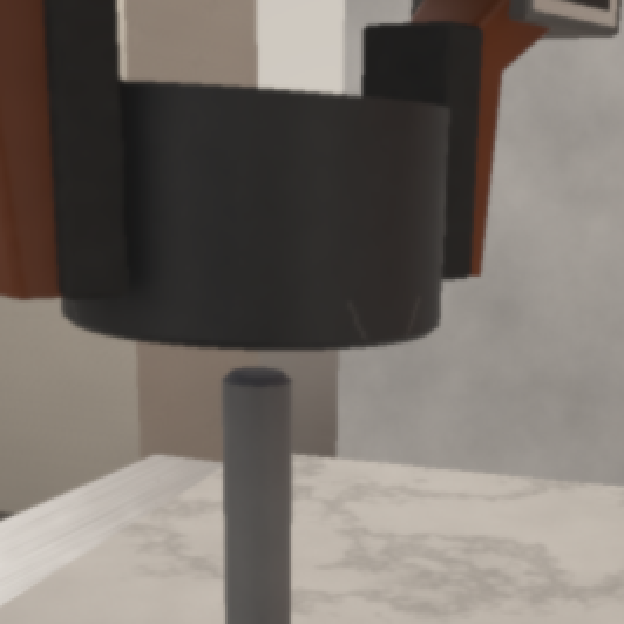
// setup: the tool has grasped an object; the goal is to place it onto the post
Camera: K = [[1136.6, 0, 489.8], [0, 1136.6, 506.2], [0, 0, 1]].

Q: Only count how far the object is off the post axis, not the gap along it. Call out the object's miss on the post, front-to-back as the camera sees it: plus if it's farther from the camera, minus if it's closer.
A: -4.5 mm
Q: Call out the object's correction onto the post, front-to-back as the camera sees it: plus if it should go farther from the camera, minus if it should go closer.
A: +4.5 mm
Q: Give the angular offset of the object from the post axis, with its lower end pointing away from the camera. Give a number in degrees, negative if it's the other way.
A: 0
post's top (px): [257, 371]
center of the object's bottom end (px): [256, 321]
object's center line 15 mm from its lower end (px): [256, 167]
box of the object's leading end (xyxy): [63, 298, 439, 352]
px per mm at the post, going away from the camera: 1.7
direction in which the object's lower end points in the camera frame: [-0.06, 0.96, 0.29]
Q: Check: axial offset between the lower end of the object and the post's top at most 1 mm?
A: no
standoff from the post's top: 6.0 mm
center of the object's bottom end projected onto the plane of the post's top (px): [257, 379]
